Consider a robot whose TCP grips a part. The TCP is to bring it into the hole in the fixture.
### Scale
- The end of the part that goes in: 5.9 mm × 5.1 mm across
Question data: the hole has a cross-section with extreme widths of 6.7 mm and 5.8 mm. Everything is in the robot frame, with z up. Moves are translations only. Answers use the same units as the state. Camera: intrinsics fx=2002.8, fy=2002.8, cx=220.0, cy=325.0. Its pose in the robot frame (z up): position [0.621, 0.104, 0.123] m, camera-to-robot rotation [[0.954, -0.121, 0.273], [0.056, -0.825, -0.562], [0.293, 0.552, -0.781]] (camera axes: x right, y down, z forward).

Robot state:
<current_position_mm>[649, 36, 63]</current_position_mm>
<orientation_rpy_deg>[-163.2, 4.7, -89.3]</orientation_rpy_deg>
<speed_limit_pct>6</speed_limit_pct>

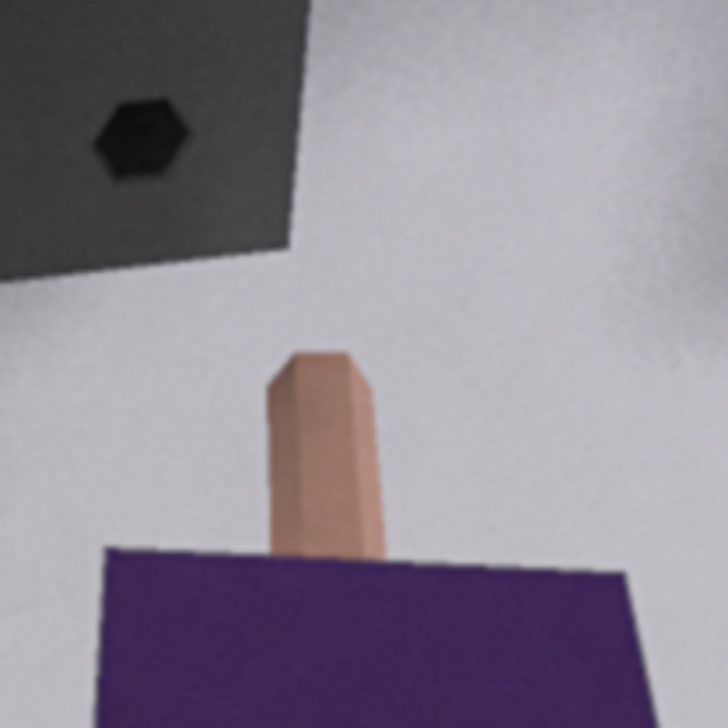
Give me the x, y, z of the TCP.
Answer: [649, 36, 63]
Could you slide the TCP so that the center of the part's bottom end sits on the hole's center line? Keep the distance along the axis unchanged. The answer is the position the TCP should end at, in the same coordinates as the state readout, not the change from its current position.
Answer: [647, 35, 63]
